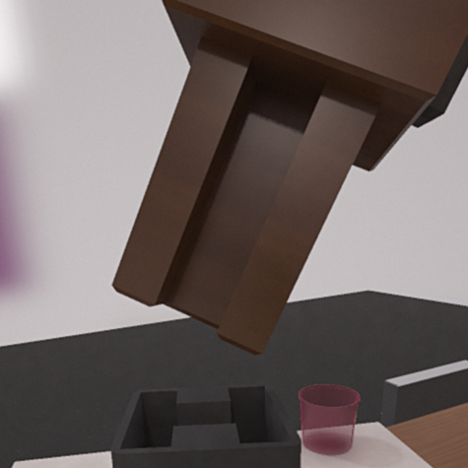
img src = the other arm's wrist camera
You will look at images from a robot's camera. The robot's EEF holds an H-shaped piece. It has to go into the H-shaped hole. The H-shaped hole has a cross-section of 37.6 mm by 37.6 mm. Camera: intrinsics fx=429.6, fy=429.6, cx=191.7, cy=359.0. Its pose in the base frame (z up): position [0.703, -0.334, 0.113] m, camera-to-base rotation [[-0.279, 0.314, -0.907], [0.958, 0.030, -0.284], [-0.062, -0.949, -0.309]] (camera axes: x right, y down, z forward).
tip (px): (198, 316)

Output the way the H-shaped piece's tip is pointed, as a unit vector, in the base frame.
[0.16, -0.41, -0.90]
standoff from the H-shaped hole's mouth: 0.0239 m

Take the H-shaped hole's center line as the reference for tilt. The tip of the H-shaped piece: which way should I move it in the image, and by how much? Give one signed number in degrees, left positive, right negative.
-25.7°

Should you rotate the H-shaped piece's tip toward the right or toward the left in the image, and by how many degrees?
Toward the right, 25.7°

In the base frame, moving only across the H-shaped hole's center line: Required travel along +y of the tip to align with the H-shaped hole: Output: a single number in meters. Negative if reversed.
0.0023
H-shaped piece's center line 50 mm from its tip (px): (281, 122)
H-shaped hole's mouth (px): (203, 412)

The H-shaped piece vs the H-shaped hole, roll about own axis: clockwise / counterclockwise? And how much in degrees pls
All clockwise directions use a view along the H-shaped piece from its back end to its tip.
clockwise, 12.1°

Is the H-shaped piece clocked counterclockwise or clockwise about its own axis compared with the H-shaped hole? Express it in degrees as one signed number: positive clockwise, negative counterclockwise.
12.1

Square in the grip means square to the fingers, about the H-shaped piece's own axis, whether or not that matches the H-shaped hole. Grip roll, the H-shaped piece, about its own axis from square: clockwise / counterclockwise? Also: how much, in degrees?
clockwise, 12.1°

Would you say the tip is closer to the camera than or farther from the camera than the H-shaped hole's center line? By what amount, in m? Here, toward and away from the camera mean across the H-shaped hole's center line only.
farther, 0.0085 m

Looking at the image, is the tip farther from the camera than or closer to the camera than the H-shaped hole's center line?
farther
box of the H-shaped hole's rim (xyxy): [120, 387, 288, 447]
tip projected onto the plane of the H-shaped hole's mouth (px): (203, 401)

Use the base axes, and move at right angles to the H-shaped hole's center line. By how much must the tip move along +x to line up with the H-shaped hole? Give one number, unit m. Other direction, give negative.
0.0081

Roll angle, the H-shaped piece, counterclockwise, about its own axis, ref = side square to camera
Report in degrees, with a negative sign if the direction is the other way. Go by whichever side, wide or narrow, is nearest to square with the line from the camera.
-8.0
